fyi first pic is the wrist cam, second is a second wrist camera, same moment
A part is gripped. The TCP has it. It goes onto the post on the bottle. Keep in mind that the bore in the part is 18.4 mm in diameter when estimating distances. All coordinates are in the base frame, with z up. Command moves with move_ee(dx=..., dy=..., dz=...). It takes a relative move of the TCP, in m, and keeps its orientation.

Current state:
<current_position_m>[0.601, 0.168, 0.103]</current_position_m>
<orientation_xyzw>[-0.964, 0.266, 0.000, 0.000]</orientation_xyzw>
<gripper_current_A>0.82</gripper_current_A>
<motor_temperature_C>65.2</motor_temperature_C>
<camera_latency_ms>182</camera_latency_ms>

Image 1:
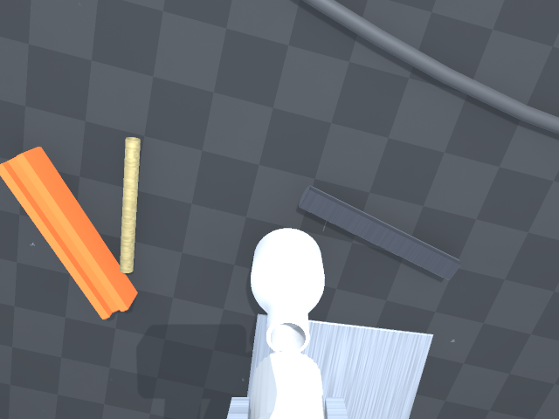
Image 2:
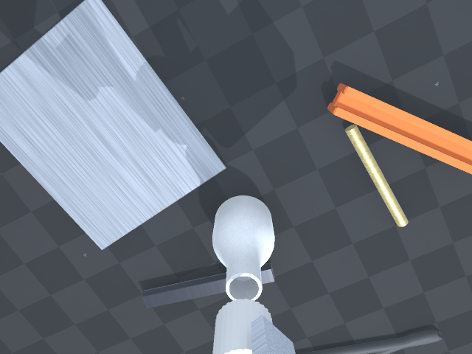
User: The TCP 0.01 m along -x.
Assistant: move_ee(dx=-0.010, dy=0.000, dz=0.000)
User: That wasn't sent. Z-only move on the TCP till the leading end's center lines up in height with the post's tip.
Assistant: move_ee(dx=0.000, dy=0.000, dz=-0.021)
